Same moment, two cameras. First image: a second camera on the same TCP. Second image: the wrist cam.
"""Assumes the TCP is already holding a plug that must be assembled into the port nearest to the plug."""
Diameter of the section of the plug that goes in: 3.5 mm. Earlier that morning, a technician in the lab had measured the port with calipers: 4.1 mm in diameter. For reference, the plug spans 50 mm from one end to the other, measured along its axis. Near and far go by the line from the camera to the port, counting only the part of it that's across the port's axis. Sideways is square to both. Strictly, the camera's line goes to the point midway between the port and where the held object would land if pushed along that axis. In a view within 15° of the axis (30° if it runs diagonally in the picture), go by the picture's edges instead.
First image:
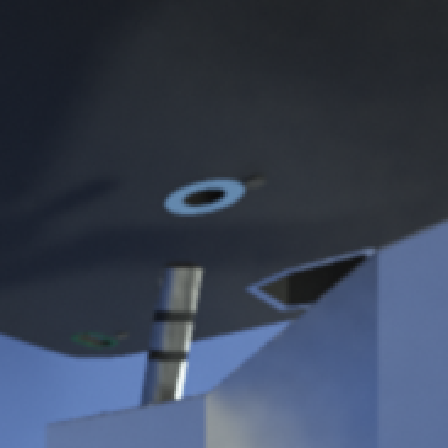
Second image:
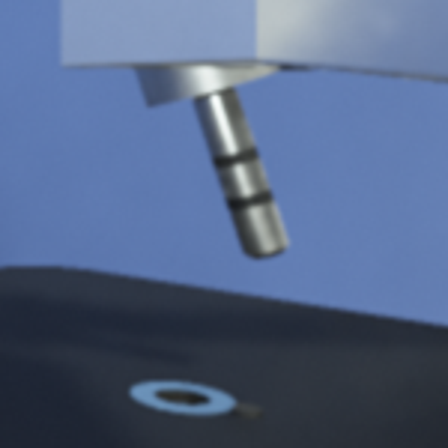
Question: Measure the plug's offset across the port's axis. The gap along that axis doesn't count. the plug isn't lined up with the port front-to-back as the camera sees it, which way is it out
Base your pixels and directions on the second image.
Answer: back, away from the camera
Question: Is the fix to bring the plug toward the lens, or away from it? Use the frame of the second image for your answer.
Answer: Toward the lens, 8 mm.
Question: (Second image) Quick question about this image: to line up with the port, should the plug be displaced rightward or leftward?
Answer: It should be displaced leftward.
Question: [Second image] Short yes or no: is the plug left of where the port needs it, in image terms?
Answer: No
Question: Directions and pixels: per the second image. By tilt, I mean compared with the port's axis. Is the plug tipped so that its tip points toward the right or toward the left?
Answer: Its tip points toward the right.
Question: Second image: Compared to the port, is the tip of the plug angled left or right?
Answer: Right.
